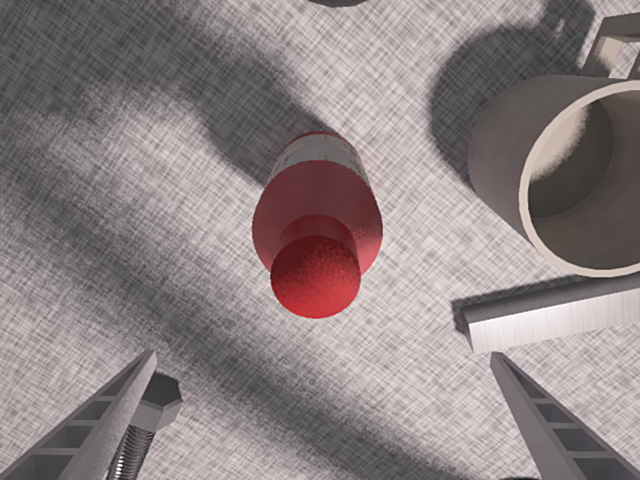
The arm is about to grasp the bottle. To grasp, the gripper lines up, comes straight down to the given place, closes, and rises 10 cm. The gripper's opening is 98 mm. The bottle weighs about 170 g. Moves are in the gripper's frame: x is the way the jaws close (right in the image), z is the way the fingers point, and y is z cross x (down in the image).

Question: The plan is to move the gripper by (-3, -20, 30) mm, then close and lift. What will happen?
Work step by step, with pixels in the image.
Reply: Open fingertips: (169, 256) and (460, 257)
Their height above the table: 129 mm
Way in: clear.
The fingers overlap it by 16 mm from their tips.
Width at the pads: 27 mm
Once gripped, the pads press on it head-on.
Weight: about 170 g
Center of mass: (318, 204), 1 mm horizontally from the middle of where it's gripped
The pads can hold that.
Answer: It's held firmly, and lifts cleanly.
